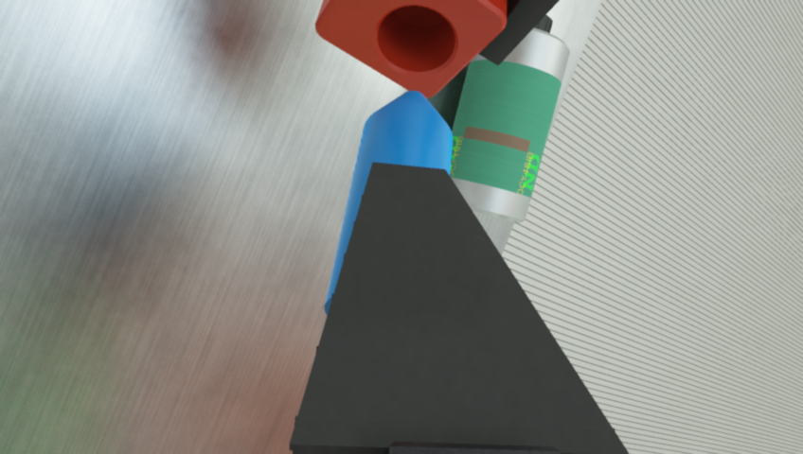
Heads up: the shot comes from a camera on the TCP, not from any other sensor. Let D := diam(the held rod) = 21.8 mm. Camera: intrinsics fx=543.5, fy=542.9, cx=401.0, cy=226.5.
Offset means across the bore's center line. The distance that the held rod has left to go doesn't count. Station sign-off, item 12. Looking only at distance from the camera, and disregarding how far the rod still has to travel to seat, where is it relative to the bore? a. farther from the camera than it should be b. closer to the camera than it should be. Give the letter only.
b
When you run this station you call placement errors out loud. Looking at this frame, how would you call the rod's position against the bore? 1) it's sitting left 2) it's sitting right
2
